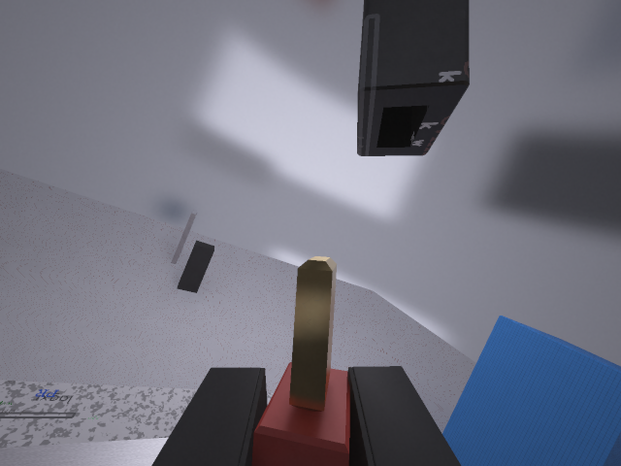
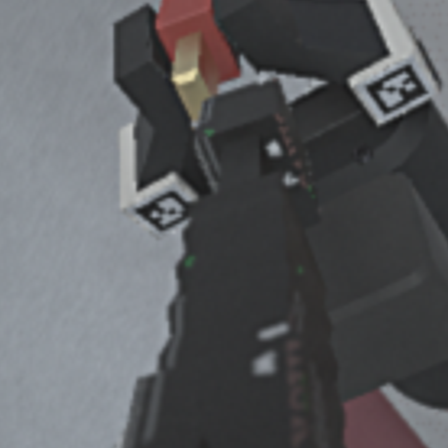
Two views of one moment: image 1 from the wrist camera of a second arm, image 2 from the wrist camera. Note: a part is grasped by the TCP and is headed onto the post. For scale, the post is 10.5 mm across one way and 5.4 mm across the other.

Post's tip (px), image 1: (320, 258)
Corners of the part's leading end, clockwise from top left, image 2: (200, 99), (277, 73), (313, 172), (239, 196)
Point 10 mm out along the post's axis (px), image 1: (323, 201)
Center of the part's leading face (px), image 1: (398, 129)
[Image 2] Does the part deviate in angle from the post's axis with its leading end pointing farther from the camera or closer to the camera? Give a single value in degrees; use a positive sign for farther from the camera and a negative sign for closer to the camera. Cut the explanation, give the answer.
+7
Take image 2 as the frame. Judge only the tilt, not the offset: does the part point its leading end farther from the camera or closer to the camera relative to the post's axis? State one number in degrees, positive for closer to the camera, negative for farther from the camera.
-7
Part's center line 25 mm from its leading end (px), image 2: (258, 206)
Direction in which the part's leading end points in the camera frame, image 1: [-0.09, 0.99, -0.14]
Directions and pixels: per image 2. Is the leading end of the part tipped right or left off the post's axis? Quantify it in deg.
2° right
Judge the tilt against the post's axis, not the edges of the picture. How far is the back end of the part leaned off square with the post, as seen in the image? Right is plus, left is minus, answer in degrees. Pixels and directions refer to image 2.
-2°
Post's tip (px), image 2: (195, 99)
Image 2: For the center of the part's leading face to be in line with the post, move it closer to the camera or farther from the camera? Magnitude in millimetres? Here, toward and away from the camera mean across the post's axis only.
4 mm farther
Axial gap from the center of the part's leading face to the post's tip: 22 mm
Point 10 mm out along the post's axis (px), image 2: (193, 123)
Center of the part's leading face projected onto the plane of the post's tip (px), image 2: (253, 81)
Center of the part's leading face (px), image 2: (258, 136)
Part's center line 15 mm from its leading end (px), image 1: (402, 49)
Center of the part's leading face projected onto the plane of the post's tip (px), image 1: (391, 264)
